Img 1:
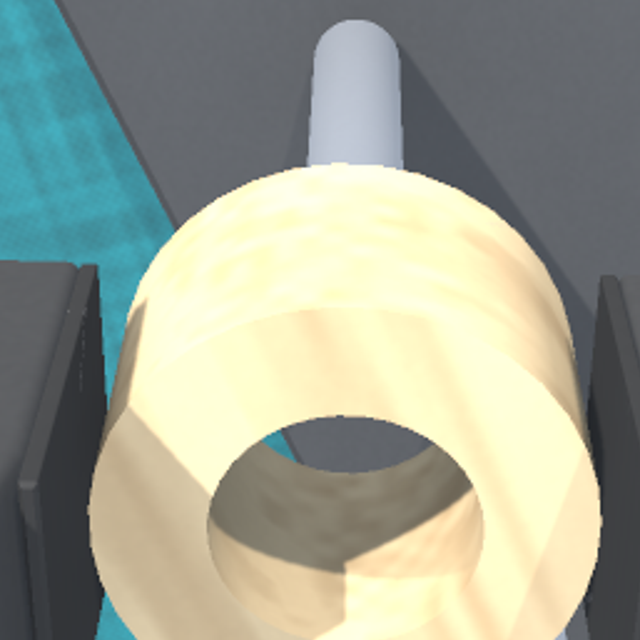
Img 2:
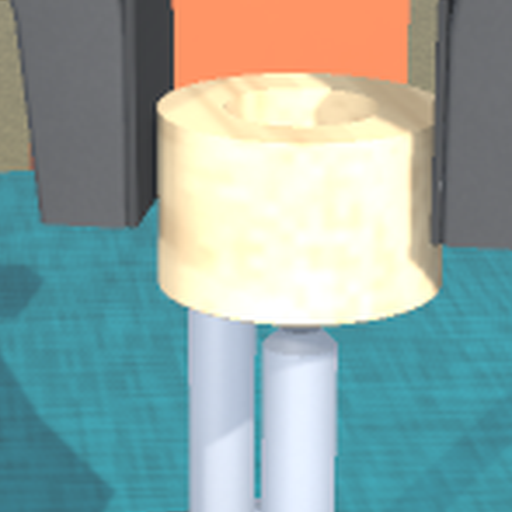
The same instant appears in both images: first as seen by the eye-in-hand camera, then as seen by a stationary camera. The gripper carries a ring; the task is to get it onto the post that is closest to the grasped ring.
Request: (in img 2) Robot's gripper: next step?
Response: It's lined up and straight, so slide it straight on.
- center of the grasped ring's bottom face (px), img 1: x=348, y=371
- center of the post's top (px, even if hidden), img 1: x=352, y=361
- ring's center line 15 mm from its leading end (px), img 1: x=346, y=504
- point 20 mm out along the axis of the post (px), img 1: x=350, y=535
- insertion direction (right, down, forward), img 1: [-0.02, -0.58, 0.82]
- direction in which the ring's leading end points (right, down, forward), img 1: [-0.02, -0.58, 0.82]
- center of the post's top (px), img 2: x=300, y=327
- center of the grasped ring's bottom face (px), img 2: x=299, y=282
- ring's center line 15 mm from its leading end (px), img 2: x=301, y=136
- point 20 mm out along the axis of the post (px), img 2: x=303, y=136
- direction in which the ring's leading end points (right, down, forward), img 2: [0.00, 0.92, 0.40]
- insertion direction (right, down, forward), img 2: [0.00, 0.92, 0.39]
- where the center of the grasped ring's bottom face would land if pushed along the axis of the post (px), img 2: x=298, y=335
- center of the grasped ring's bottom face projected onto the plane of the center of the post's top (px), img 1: x=349, y=327
